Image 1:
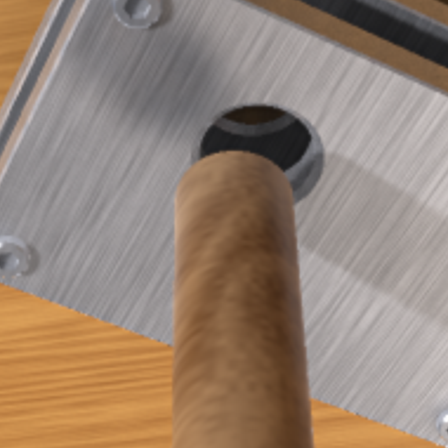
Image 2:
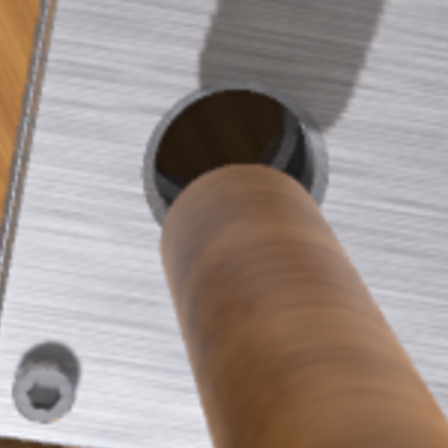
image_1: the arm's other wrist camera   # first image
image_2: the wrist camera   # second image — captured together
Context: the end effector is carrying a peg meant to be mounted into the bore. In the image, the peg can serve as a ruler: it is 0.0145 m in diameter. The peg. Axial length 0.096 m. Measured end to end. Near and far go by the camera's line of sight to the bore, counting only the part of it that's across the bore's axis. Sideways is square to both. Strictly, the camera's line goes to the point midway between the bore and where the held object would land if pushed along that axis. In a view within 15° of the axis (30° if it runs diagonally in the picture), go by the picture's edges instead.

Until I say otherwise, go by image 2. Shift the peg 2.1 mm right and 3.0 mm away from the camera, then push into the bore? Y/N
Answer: No. That move goes the wrong way. Move the peg 2.1 mm right and 3.0 mm towards the camera. Then push it straight in.
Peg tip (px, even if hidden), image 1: (233, 191)
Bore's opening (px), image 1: (257, 160)
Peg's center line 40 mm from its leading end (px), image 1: (241, 410)
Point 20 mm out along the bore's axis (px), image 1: (262, 253)
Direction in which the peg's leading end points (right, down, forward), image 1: [-0.02, -0.65, 0.76]
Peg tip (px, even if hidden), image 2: (240, 238)
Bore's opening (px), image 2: (236, 172)
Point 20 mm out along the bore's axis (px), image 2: (264, 231)
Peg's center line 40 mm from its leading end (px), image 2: (311, 402)
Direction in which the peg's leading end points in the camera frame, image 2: [-0.11, -0.19, 0.98]
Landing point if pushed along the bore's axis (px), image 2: (228, 210)
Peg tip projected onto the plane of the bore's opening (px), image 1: (232, 149)
